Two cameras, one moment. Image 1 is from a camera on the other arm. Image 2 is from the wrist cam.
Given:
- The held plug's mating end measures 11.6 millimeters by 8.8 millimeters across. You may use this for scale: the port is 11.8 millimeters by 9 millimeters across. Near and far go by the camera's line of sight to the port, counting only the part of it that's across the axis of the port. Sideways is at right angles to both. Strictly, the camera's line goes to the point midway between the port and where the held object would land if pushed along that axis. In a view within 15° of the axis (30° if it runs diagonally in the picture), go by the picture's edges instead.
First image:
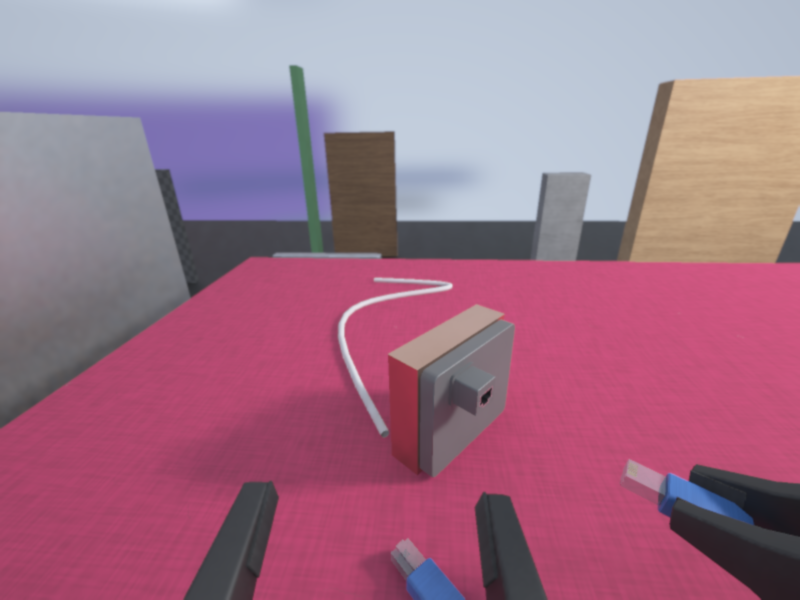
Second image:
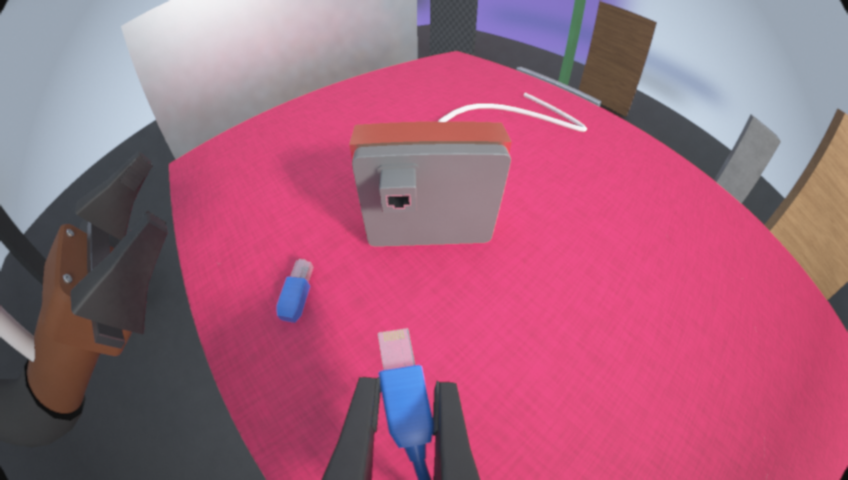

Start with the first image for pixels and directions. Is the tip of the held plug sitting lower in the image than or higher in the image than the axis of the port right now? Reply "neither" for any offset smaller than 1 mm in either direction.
Lower
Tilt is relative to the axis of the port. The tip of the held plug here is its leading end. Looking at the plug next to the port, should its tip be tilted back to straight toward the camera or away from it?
Its tip should be tilted back away from the camera.
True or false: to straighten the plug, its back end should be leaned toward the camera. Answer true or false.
true
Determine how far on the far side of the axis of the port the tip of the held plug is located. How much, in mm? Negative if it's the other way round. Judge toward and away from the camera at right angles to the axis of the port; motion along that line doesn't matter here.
-0.9
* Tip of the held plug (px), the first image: (624, 472)
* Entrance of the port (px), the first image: (486, 396)
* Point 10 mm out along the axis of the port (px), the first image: (501, 404)
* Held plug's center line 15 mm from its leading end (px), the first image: (663, 491)
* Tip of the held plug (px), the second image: (393, 332)
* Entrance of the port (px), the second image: (398, 200)
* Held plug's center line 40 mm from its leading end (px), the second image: (412, 434)
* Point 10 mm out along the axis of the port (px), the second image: (398, 213)
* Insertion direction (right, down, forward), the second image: [-0.04, -0.77, 0.63]
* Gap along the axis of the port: 73.1 mm
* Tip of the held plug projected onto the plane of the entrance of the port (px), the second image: (395, 201)
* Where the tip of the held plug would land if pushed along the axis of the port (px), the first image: (484, 398)
